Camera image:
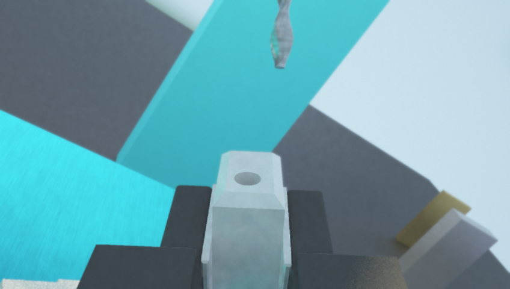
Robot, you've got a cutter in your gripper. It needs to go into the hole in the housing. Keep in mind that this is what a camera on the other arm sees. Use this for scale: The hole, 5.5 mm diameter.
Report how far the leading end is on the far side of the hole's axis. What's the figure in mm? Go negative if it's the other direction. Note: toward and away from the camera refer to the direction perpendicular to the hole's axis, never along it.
-2.6
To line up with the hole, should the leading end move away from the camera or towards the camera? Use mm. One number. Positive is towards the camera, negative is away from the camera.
-2.6
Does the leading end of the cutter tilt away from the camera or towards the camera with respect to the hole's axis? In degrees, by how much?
22° towards
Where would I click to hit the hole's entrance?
(247, 178)
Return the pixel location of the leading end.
(279, 67)
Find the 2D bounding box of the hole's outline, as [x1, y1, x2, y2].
[234, 171, 260, 185]
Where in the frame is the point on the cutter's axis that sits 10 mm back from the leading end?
(284, 9)
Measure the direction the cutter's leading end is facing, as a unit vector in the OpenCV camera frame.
[-0.07, 1.00, 0.06]
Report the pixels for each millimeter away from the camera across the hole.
2.5
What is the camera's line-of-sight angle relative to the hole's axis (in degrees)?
60
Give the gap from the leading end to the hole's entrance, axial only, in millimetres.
24.0
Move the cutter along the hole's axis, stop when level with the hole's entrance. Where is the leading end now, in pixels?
(271, 186)
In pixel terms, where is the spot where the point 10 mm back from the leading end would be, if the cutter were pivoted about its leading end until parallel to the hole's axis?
(283, 7)
